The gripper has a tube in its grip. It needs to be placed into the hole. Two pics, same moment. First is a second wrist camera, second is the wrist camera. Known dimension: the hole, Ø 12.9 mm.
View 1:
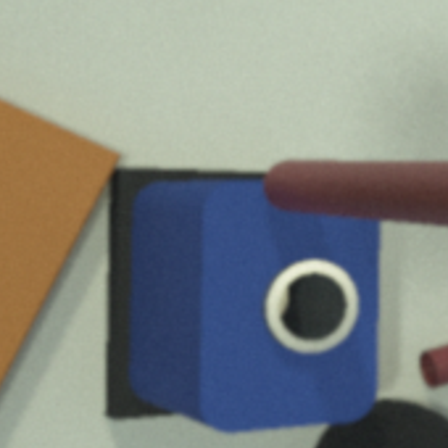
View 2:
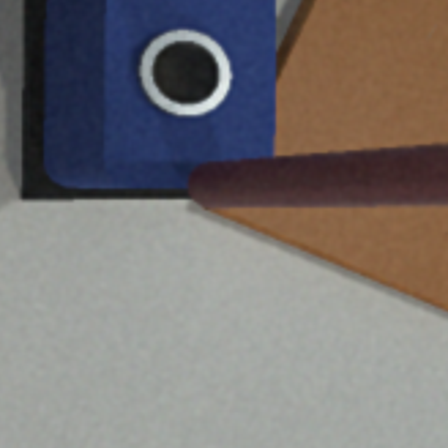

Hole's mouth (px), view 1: [313, 306]
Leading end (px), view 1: [289, 185]
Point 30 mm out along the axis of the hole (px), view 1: [383, 318]
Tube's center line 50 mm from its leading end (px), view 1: [399, 191]
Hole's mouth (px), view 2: [186, 72]
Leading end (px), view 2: [211, 184]
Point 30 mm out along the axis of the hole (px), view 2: [246, 61]
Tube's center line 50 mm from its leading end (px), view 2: [333, 179]
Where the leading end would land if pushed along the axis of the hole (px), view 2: [211, 184]
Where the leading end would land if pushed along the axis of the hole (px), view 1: [289, 185]
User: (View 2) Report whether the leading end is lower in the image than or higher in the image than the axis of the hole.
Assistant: Lower
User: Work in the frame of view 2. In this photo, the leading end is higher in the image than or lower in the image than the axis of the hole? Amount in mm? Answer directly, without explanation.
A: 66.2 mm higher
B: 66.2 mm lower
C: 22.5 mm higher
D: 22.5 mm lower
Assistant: D
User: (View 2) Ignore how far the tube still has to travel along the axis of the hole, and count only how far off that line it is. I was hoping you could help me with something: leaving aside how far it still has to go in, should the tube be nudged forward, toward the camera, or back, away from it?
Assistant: forward
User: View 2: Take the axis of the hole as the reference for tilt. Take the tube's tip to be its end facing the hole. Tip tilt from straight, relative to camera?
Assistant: 2.5° toward the camera.
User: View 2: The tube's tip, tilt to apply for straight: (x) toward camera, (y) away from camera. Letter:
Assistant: y
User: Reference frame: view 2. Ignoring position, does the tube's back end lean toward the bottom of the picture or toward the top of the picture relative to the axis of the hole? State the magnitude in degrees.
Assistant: Up, 0.9°
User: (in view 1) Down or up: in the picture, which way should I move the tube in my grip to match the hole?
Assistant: down
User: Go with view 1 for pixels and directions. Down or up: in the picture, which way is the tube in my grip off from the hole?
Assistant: up
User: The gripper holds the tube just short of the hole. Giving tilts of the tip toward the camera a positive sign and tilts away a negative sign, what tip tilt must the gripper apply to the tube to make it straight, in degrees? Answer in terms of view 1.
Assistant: +2.3°
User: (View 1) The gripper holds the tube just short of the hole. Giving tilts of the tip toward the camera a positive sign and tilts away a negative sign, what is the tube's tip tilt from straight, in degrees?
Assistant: -2.3°
